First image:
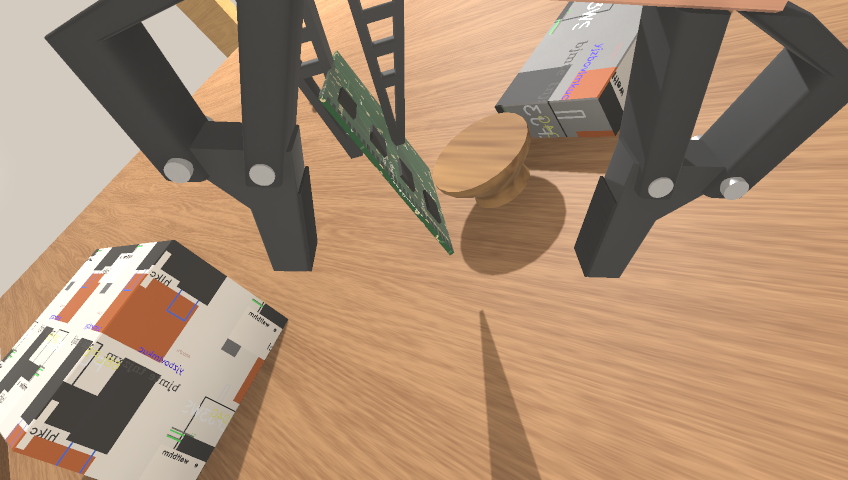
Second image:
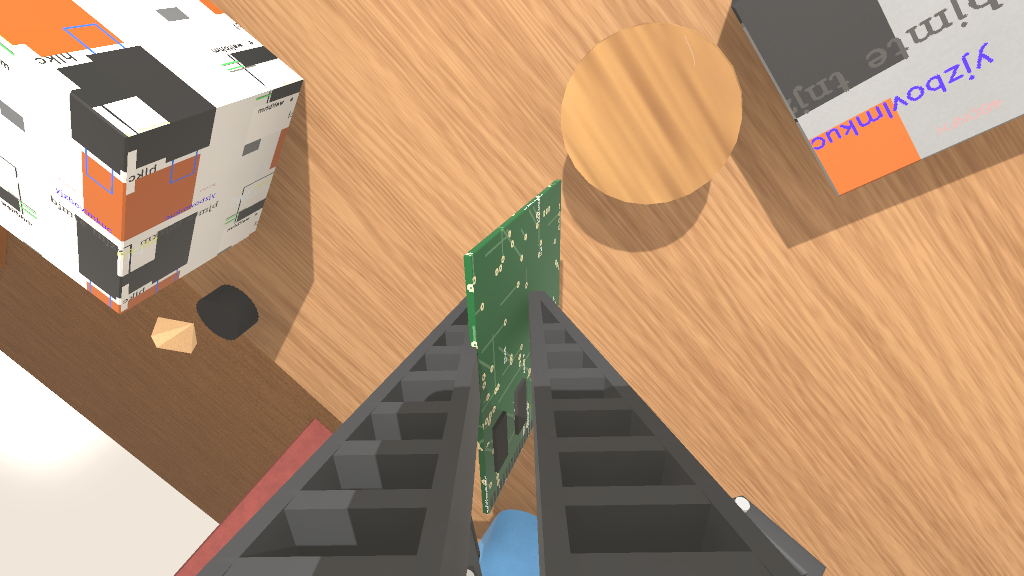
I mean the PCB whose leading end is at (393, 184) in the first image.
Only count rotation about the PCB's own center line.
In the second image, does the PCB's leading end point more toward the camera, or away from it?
away
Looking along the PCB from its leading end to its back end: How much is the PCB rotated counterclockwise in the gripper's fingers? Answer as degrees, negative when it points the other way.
21
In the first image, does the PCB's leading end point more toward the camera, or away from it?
toward
